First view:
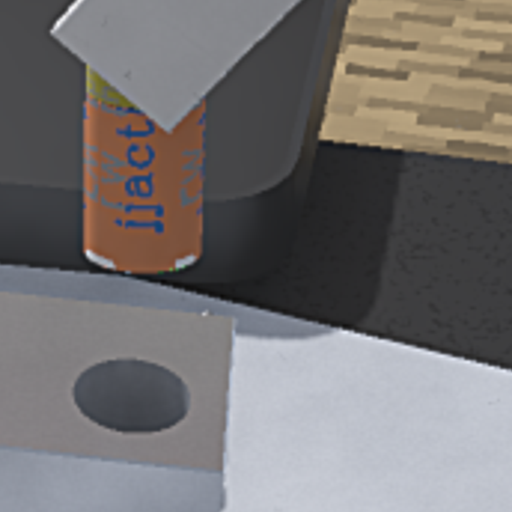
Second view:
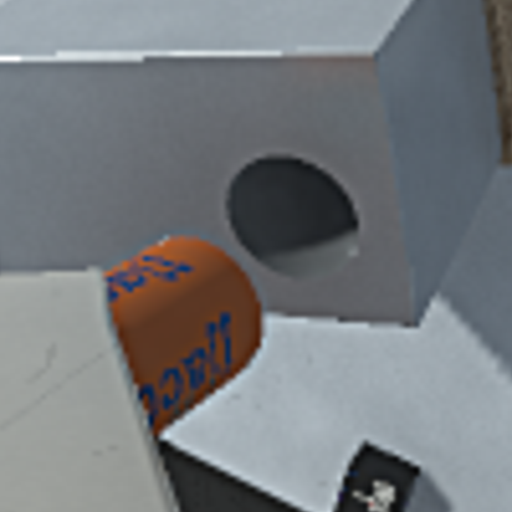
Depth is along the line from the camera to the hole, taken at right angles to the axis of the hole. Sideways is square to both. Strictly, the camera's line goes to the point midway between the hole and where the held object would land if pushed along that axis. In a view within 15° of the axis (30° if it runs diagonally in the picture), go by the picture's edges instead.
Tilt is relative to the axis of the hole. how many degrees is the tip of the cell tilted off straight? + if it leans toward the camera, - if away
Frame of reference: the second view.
-7°
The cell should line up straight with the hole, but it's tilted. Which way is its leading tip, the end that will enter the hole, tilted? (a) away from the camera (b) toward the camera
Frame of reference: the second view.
a
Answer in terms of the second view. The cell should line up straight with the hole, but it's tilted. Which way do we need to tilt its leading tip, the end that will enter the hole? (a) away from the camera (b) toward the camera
b
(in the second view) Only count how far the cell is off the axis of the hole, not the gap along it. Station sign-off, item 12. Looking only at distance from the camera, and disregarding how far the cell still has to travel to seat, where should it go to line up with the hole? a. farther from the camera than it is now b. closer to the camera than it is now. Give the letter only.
a
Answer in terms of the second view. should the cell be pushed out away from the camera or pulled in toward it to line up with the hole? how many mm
pushed out away from the camera, 2 mm
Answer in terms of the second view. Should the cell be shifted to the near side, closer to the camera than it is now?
No
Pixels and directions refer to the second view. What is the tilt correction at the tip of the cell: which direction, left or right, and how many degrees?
Left, 12°
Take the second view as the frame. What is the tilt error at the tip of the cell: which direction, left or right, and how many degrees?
Right, 12°
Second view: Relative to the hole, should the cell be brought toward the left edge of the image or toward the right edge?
It should be brought toward the right edge.
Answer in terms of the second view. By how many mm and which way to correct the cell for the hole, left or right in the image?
3 mm right
